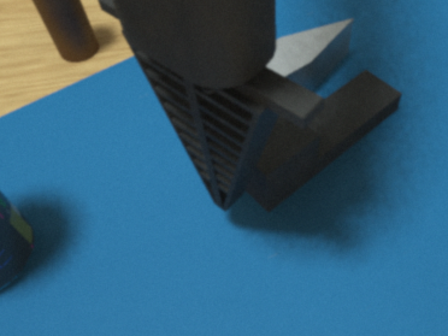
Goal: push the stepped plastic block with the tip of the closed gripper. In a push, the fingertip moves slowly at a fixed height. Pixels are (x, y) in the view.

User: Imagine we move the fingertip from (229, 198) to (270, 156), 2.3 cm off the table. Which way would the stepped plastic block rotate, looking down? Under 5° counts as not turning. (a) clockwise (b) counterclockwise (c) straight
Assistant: c
